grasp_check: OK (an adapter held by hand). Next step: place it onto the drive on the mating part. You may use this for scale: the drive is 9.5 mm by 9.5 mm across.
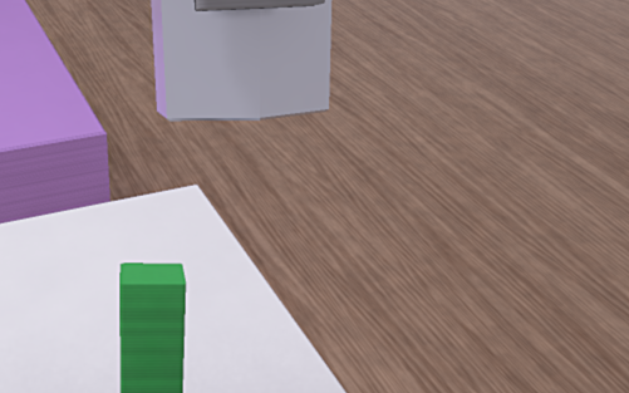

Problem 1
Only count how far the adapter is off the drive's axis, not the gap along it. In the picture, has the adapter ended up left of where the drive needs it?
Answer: No
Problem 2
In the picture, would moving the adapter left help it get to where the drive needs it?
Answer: Yes
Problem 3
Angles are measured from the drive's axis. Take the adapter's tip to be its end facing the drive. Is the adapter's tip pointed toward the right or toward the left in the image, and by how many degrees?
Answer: Toward the right, 4°
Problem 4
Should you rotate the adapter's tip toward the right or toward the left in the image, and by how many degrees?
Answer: Toward the left, 4°
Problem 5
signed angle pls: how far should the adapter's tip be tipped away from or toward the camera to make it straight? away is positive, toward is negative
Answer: +2°
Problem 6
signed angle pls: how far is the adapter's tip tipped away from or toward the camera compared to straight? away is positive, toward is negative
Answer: -2°
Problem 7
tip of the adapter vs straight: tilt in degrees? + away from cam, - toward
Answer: -2°
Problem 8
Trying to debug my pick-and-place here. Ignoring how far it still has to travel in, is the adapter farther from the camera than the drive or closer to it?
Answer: Closer
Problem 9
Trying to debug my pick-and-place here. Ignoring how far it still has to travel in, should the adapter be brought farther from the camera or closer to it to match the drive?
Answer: Farther
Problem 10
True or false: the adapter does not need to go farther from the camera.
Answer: False
